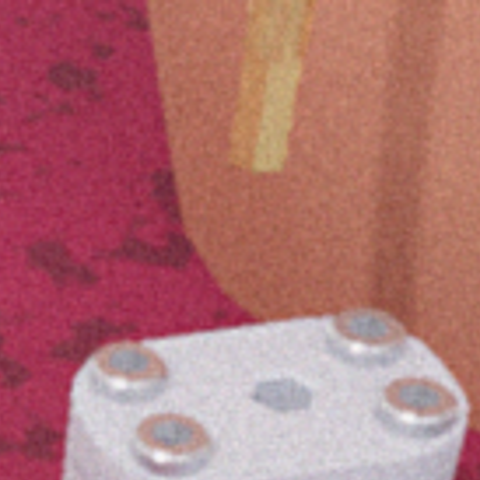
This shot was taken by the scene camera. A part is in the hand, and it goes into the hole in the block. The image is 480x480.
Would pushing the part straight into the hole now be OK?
No. Move the part 5.5 mm to the right and 6.6 mm toward the viewer. Then slide it straight in.
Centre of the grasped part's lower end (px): (256, 161)
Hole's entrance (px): (284, 390)
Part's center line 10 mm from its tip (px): (274, 47)
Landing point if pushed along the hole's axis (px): (228, 340)
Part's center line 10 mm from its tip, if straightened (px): (274, 47)
